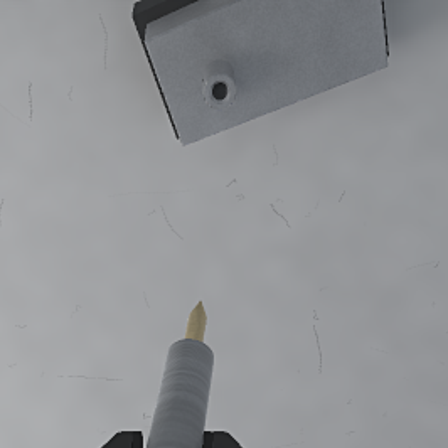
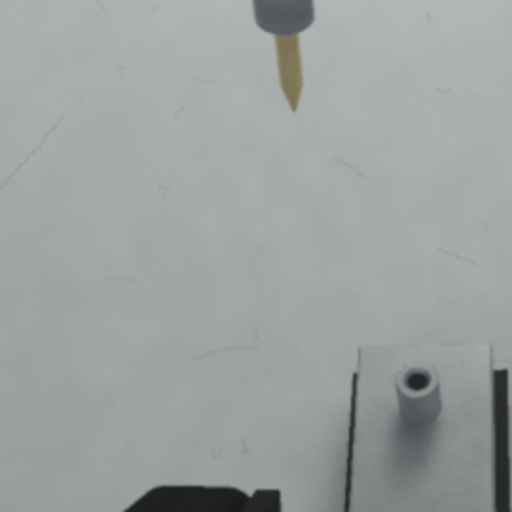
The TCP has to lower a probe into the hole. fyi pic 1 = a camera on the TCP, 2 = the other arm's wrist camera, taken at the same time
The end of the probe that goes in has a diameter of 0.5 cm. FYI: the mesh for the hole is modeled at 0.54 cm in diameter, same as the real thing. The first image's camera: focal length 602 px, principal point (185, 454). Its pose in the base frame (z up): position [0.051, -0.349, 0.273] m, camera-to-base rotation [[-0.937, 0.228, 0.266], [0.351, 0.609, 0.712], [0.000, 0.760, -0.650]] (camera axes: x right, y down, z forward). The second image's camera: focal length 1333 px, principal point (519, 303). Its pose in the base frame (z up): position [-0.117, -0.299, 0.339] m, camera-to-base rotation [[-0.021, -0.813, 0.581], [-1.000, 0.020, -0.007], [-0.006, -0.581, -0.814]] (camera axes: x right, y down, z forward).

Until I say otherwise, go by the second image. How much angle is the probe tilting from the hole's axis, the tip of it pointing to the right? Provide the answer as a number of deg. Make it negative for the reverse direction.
-4

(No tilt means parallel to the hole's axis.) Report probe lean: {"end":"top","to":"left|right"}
{"end":"top","to":"right"}

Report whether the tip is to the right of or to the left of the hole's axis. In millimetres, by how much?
Left, 17.6 mm

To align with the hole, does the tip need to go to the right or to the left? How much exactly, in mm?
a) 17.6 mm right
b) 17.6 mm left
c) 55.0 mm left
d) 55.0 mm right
a

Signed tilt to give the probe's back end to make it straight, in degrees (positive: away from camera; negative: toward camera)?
-6°

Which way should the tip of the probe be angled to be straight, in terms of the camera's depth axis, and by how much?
Away from the camera, 6°

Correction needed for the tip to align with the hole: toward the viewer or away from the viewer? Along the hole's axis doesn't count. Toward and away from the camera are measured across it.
Toward
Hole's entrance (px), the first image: (220, 92)
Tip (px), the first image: (200, 301)
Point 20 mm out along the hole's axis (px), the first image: (222, 116)
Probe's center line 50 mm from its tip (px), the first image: (177, 431)
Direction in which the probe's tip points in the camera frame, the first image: [0.12, -0.74, 0.66]
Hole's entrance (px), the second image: (417, 379)
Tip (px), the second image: (294, 111)
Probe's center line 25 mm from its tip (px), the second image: (284, 13)
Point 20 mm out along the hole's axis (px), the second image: (411, 335)
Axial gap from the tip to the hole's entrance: 82.5 mm
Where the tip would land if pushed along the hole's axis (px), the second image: (339, 330)
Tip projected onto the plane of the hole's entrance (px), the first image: (196, 167)

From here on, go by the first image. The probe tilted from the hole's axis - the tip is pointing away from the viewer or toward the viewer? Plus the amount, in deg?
Away, 1 degree

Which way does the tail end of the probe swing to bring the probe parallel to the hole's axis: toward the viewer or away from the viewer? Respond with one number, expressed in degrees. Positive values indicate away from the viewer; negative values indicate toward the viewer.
1
